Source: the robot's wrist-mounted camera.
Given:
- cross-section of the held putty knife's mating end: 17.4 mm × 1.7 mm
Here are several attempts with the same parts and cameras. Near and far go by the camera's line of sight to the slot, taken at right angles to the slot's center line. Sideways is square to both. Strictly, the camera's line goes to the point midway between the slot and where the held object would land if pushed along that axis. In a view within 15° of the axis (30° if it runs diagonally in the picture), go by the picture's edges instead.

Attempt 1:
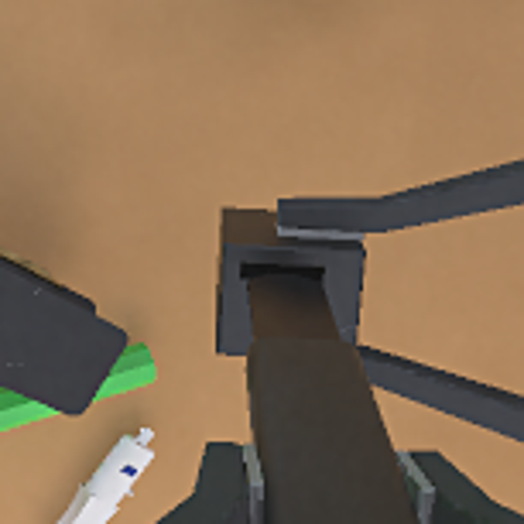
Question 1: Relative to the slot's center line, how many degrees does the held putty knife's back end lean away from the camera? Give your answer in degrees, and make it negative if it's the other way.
0
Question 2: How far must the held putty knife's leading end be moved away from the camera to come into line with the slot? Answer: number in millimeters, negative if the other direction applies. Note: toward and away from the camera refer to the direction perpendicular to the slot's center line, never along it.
0.0
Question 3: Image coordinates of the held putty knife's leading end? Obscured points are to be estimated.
[282, 275]
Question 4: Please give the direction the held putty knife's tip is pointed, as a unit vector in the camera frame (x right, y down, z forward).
[-0.05, -0.31, 0.95]
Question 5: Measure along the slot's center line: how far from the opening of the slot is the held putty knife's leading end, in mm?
Hard to tell from this far: roughly 0 to 5 mm. A closer look would settle it.

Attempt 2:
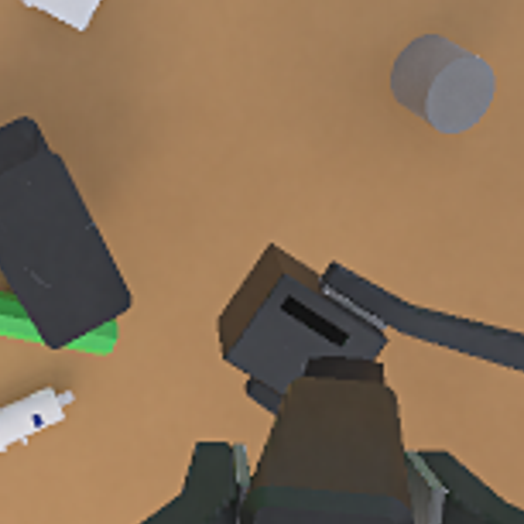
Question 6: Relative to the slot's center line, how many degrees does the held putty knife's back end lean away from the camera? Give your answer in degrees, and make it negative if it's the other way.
-13
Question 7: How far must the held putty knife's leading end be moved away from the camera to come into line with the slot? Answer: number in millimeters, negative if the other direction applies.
-3.8
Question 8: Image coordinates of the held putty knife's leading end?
[346, 358]
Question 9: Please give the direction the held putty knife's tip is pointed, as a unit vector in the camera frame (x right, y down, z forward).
[0.09, -0.11, 0.99]
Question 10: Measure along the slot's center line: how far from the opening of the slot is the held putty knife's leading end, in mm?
Hard to tell from this far: roughly 0 to 29 mm. A closer look would settle it.

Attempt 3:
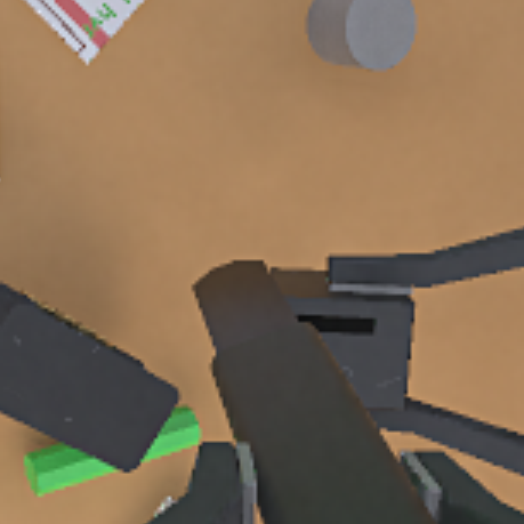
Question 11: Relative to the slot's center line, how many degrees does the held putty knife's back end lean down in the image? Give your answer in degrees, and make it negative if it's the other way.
7
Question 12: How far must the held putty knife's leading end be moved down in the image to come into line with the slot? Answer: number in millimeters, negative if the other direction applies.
17.3
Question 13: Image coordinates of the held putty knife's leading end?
[223, 266]
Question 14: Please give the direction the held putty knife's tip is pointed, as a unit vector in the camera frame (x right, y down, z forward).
[-0.18, -0.34, 0.92]
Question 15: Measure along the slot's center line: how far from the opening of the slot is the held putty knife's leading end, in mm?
Hard to tell from this far: roughly 0 to 14 mm. A closer look would settle it.
